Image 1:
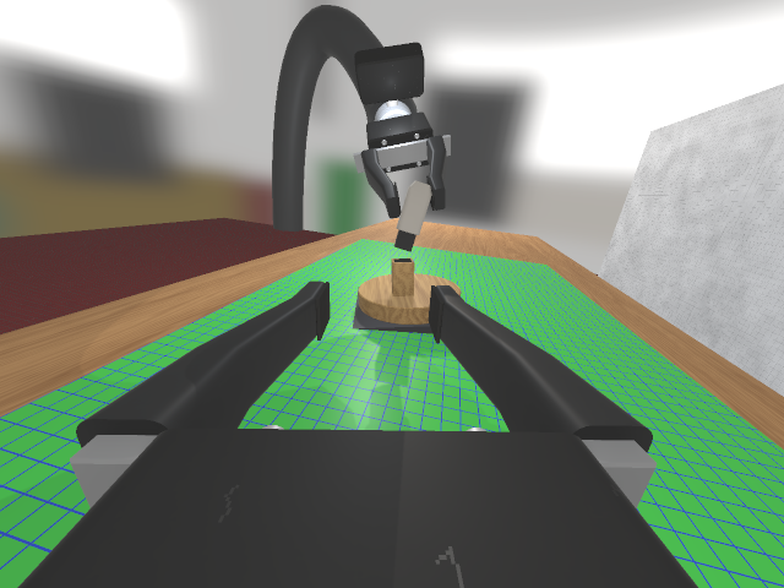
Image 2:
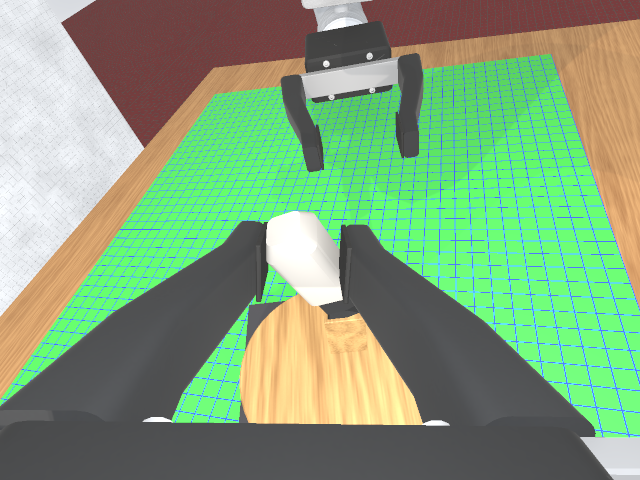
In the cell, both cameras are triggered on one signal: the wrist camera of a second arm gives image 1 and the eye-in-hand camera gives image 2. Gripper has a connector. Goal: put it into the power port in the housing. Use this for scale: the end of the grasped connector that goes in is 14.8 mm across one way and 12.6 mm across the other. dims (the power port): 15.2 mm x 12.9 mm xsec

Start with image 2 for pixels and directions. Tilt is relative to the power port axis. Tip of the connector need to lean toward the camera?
Yes
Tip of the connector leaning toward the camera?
No
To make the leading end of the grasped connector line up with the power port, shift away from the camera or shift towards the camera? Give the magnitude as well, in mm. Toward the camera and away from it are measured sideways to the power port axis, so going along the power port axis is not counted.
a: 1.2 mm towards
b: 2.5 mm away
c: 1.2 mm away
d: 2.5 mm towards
b
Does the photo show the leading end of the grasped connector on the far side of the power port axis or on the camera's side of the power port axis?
Camera's side
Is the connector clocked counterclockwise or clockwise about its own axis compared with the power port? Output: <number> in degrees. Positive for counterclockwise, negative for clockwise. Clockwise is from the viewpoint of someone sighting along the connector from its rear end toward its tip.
-2
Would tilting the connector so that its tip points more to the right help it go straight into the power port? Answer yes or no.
no
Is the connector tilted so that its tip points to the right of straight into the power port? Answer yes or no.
yes
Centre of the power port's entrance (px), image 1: [402, 260]
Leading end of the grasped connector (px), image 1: [402, 248]
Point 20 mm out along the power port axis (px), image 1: [402, 237]
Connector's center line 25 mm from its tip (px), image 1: [410, 220]
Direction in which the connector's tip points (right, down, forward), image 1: [-0.28, 0.93, 0.24]
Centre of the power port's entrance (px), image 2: [343, 305]
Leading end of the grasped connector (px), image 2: [342, 298]
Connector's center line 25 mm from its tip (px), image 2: [319, 271]
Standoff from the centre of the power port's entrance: 9.6 mm
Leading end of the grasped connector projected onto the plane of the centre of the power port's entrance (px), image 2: [344, 310]
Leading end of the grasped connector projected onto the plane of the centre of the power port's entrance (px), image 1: [402, 259]
